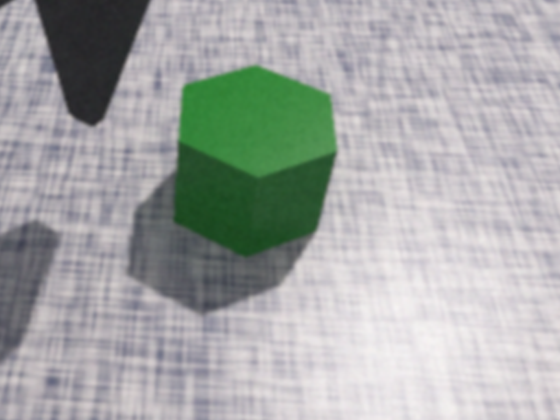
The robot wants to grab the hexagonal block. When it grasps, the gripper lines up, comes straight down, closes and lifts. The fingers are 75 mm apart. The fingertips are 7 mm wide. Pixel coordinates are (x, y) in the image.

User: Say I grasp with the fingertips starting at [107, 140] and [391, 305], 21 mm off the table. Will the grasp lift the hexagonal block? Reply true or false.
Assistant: false
